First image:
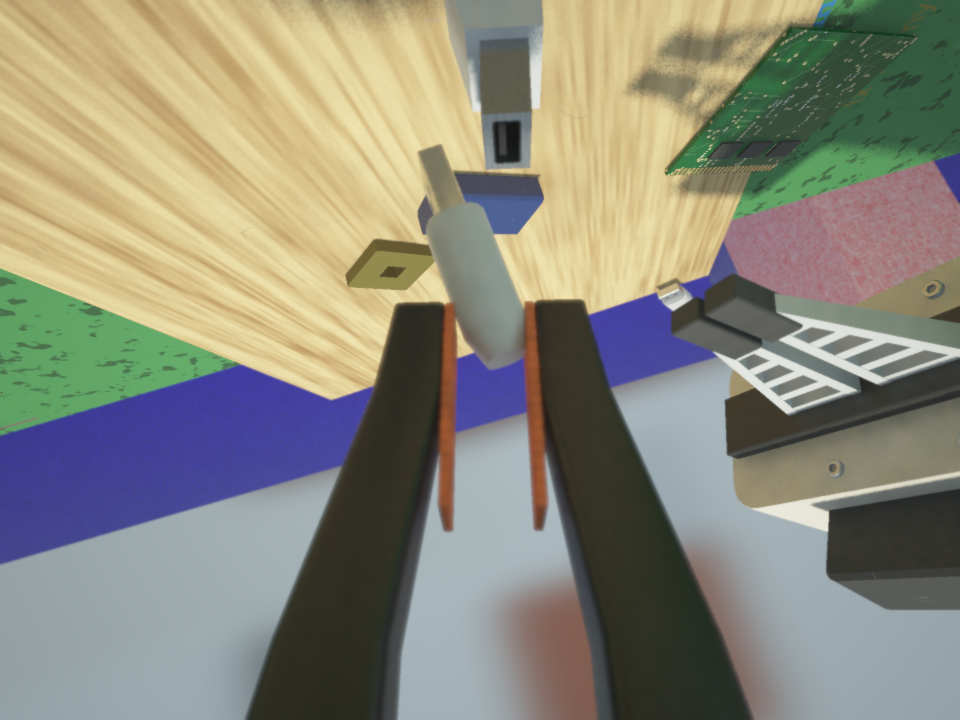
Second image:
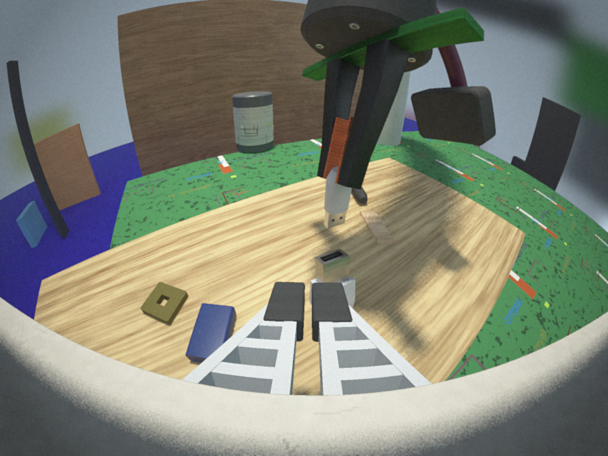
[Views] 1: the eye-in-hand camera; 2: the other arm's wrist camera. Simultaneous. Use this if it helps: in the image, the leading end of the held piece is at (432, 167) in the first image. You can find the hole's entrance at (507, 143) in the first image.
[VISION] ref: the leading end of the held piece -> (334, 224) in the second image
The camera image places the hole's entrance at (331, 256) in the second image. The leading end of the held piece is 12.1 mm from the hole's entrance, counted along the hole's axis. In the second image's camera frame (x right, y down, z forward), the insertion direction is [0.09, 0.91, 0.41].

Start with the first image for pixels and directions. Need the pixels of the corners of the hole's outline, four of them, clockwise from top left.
(493, 122), (519, 121), (519, 161), (495, 162)
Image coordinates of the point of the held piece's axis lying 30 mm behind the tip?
(491, 319)
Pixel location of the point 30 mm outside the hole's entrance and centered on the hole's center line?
(511, 282)
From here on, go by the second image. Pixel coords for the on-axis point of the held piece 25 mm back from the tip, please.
(338, 189)
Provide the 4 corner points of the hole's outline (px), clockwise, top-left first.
(319, 257), (338, 251), (343, 254), (324, 261)
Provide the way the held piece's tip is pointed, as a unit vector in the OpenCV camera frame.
[-0.01, 0.73, 0.68]
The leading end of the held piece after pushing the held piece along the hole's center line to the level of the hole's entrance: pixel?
(335, 241)
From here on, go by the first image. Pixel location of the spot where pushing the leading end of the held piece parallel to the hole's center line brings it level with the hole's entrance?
(433, 109)
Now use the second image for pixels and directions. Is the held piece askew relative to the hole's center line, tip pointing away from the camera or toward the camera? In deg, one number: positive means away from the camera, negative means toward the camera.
+18
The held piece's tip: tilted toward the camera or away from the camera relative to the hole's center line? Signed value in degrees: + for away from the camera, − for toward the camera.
+18
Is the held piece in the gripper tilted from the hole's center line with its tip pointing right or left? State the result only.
Left
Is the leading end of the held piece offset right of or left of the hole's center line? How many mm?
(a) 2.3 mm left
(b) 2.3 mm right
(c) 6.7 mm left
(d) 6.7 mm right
b
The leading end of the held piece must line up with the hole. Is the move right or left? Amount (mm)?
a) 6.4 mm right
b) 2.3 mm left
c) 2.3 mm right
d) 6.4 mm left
b
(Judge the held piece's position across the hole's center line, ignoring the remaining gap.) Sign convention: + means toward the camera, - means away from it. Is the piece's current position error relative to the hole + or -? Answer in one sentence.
The error is -.
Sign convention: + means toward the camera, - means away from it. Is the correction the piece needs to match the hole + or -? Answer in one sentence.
The correction is +.
